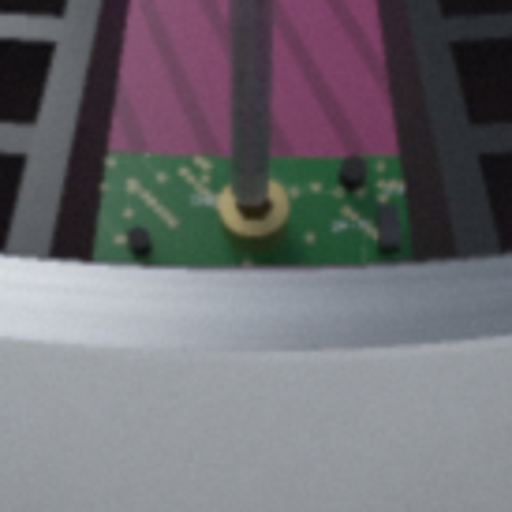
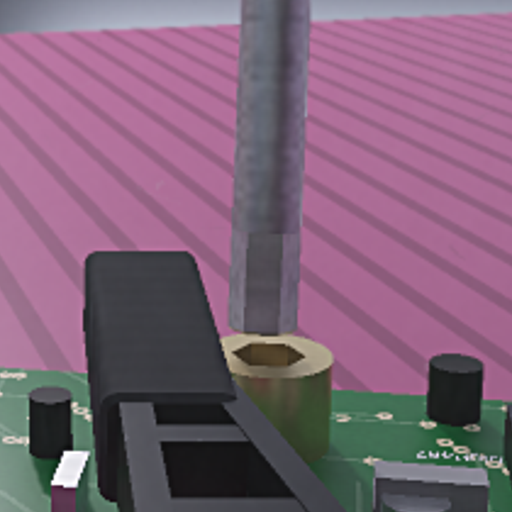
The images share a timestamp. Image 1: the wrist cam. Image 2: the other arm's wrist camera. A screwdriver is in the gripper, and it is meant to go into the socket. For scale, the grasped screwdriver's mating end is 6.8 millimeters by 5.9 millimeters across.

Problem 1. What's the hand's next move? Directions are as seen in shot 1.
Tilt the screwdriver's top 11.0° nearer to the camera, pivoting on its tip. Shift the screwdriver 0.7 mm to the right and 1.3 mm nearer to the camera. Then push it straight in.

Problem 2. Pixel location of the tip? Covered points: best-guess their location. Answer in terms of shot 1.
(249, 194)

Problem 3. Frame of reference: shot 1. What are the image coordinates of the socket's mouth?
(254, 205)

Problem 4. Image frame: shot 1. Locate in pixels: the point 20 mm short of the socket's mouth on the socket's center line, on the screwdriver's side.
(254, 156)

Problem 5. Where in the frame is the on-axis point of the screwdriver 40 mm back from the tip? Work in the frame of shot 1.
(250, 42)

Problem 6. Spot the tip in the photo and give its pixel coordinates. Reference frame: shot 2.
(261, 331)

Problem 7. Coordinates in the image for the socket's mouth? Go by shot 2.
(268, 354)

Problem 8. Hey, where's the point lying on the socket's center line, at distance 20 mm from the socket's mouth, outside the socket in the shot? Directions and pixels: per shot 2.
(274, 154)

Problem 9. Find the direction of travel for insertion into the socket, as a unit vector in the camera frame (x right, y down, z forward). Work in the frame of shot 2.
[0.01, 0.97, 0.25]

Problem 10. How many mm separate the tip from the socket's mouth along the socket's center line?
1.8 mm

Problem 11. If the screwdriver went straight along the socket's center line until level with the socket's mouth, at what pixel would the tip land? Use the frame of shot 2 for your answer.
(261, 349)

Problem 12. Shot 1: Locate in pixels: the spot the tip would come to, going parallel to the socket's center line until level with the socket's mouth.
(249, 199)
